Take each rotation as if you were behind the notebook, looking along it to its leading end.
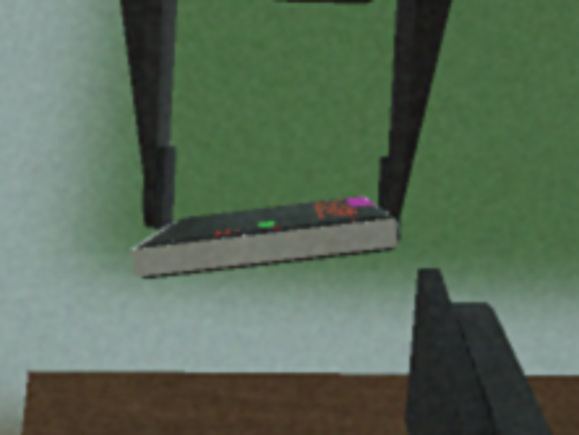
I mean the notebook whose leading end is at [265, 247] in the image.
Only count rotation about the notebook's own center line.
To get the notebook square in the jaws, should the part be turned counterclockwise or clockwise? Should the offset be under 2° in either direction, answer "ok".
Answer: counterclockwise
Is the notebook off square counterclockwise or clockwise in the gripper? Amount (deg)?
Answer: 10° clockwise
